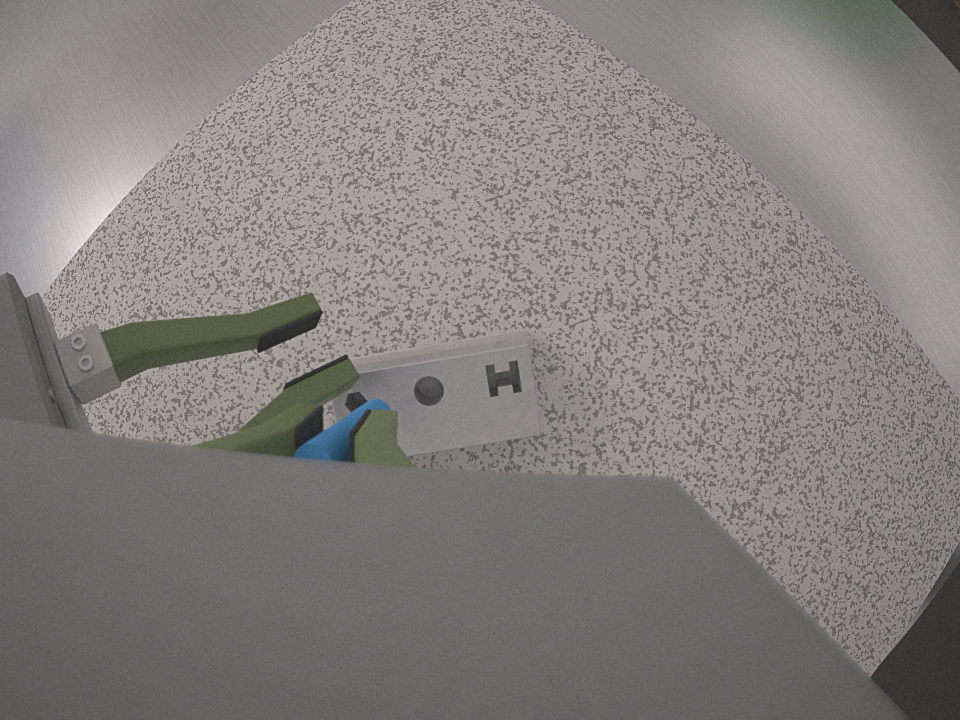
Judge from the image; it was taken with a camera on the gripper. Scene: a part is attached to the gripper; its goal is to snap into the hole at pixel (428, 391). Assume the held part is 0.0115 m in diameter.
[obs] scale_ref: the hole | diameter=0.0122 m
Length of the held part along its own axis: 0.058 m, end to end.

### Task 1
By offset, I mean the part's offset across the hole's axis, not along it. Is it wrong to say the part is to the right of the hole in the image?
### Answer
Yes
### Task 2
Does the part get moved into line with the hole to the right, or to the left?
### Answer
right
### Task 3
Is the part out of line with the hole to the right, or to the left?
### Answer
left
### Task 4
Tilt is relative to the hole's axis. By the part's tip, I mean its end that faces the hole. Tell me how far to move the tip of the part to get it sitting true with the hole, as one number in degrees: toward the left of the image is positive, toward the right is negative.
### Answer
8°
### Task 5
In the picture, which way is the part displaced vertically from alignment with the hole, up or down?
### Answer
Down
